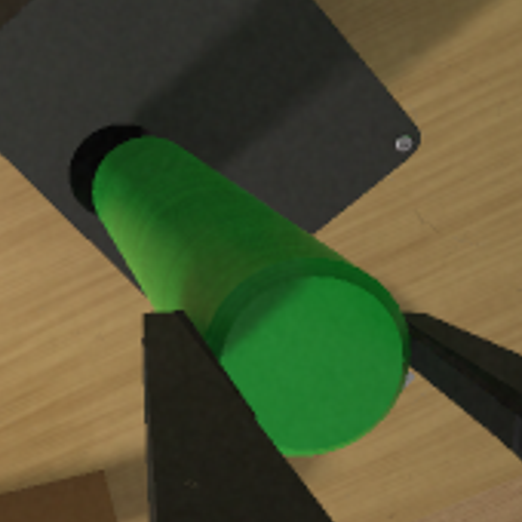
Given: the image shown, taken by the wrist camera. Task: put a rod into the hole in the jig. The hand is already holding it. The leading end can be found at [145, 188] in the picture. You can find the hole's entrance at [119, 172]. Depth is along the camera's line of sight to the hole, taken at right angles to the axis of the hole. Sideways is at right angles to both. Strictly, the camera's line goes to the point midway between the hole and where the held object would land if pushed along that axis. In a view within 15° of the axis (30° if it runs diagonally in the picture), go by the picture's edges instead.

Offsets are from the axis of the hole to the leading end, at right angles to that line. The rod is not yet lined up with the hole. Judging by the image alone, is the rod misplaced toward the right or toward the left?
Toward the right
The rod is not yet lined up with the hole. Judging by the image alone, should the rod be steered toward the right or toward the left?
Toward the left
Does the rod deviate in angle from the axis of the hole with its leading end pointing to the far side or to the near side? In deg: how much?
far side, 10°
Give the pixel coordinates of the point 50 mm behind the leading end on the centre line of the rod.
[197, 243]
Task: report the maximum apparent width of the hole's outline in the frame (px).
103 px
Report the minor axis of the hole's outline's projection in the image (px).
93 px
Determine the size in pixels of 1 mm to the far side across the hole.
3.5
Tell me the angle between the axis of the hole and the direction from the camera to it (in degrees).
25°
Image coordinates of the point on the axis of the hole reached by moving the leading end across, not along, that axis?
[130, 191]
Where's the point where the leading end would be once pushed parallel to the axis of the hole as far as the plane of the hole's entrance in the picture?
[133, 169]
